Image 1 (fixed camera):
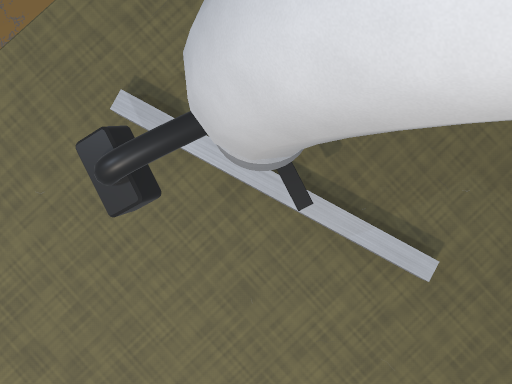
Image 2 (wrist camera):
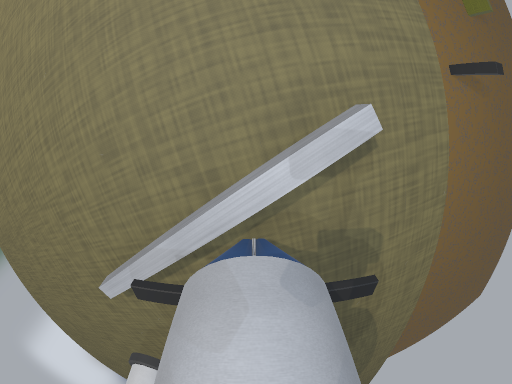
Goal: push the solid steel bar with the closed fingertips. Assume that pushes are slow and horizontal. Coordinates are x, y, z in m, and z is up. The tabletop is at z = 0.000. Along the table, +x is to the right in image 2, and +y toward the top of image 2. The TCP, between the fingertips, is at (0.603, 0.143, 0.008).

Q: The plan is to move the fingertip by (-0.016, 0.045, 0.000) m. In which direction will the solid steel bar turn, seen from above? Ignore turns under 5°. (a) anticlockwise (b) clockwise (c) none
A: a

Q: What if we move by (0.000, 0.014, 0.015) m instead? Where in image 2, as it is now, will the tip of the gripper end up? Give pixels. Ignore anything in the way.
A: (253, 238)
